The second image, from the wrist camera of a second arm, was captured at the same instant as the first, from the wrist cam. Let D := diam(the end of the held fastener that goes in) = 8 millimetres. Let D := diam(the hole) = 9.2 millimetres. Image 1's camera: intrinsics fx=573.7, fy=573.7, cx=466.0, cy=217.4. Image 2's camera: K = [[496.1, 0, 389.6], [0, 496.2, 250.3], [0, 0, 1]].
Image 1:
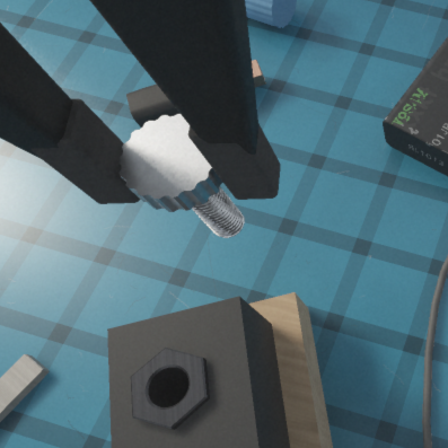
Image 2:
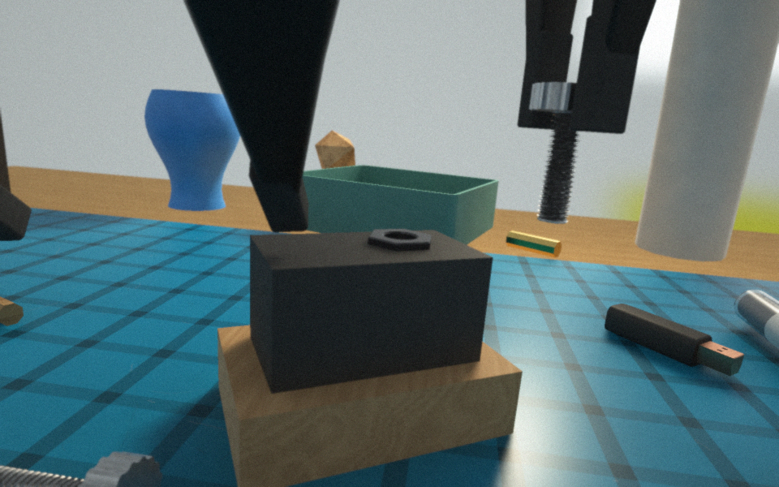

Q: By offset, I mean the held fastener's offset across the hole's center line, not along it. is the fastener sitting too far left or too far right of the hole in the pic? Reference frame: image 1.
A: too far right

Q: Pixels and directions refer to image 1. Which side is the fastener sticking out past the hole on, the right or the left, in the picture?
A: right

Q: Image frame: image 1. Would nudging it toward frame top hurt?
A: Yes

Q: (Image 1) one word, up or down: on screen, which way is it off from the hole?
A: up
